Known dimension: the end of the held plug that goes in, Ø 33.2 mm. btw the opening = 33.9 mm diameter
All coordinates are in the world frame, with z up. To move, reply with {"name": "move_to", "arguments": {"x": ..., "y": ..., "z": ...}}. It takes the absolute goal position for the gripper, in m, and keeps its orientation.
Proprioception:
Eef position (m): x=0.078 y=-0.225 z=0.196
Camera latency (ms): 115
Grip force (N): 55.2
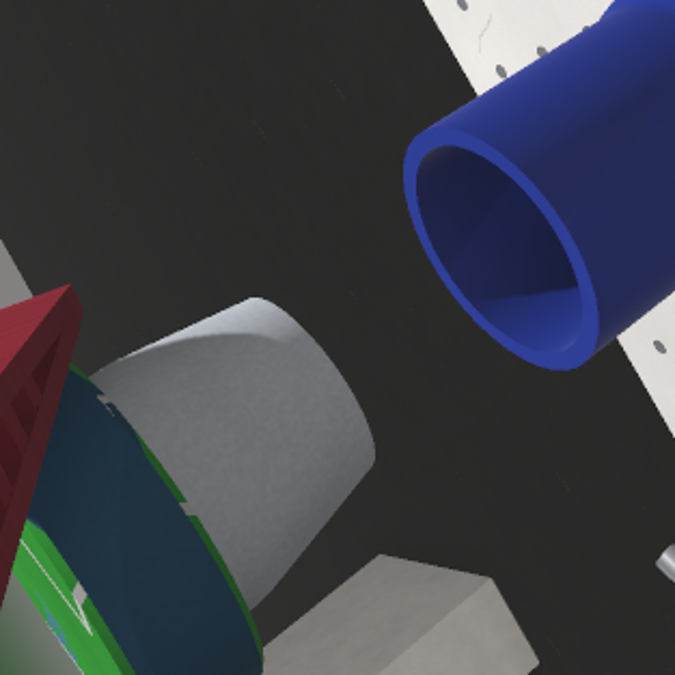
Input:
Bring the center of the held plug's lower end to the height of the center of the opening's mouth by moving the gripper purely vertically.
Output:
{"name": "move_to", "arguments": {"x": 0.078, "y": -0.225, "z": 0.159}}
